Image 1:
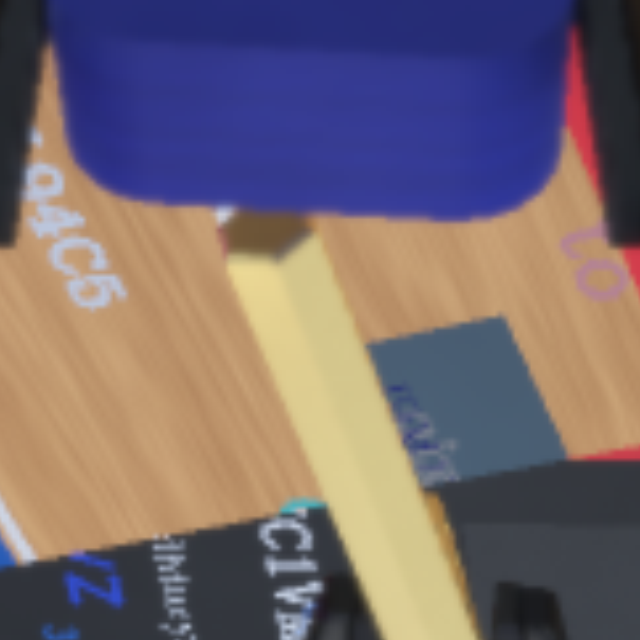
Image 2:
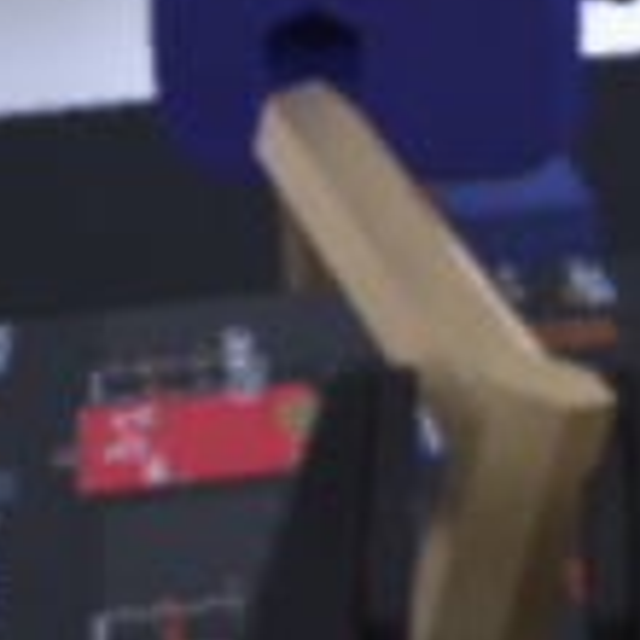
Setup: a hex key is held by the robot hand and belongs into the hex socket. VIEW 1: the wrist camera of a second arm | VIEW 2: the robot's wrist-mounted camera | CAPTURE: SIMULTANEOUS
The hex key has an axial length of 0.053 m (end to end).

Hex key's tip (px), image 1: (264, 225)
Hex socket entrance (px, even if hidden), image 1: (258, 113)
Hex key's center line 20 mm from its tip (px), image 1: (348, 432)
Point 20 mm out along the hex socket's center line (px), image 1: (269, 307)
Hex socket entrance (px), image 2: (313, 56)
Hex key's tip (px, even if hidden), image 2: (305, 129)
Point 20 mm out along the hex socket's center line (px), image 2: (299, 197)
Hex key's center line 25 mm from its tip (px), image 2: (402, 267)
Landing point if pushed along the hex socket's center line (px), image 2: (313, 56)
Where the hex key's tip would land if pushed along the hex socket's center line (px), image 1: (258, 114)
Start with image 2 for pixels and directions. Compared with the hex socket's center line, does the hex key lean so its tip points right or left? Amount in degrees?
Left, 14°
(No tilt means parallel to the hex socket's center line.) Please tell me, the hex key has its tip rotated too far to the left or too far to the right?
Too far to the left.
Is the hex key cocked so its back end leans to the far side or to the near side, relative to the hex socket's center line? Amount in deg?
Near side, 10°
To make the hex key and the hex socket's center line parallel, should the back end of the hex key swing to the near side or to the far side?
Far side
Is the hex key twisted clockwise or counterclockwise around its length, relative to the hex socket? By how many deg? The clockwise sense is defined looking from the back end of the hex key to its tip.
Clockwise, 17°
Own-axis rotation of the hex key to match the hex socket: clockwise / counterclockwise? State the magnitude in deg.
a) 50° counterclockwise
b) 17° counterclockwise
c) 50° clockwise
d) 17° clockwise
b
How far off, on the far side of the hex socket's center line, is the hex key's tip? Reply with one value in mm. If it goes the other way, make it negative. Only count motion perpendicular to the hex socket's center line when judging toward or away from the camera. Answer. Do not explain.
-0.1
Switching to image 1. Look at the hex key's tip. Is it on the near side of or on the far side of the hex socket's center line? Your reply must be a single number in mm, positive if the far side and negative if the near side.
-0.1
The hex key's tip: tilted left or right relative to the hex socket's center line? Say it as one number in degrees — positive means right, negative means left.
-14
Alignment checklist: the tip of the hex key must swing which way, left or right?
right
